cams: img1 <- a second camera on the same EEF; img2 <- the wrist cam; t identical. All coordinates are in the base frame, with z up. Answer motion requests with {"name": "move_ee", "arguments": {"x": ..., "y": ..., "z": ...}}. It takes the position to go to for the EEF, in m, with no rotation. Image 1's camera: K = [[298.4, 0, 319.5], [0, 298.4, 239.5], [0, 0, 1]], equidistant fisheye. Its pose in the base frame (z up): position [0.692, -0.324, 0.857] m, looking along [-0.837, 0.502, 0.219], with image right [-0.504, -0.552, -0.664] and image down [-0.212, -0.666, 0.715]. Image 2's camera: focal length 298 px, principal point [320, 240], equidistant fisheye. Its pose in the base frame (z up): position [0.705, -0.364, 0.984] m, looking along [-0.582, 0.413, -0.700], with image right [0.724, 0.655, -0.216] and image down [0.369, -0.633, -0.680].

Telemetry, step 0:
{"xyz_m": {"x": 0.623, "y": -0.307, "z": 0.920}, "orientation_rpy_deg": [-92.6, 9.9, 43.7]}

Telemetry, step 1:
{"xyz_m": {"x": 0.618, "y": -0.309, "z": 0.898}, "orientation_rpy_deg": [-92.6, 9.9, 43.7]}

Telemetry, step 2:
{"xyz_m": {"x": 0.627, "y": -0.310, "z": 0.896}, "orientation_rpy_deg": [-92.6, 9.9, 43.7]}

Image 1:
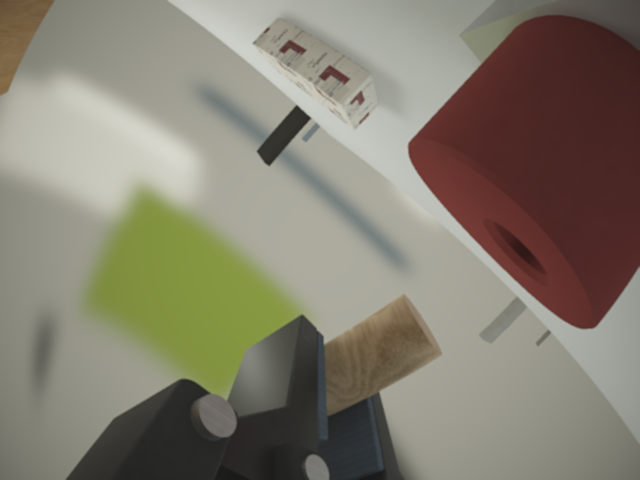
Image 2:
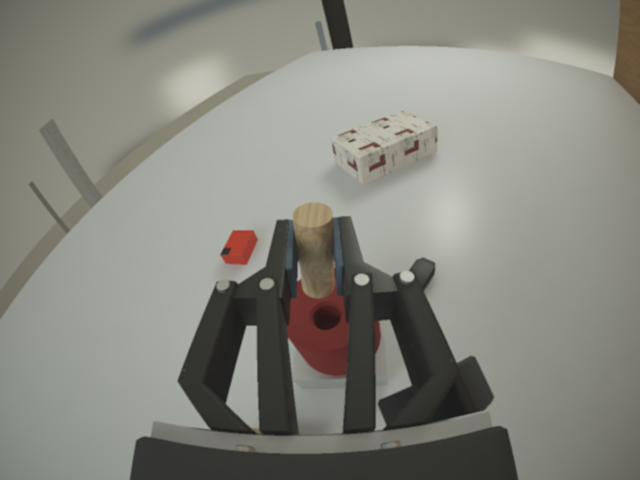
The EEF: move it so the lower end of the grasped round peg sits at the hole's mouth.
{"name": "move_ee", "arguments": {"x": 0.629, "y": -0.314, "z": 0.872}}
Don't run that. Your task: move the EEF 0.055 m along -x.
{"name": "move_ee", "arguments": {"x": 0.572, "y": -0.310, "z": 0.896}}
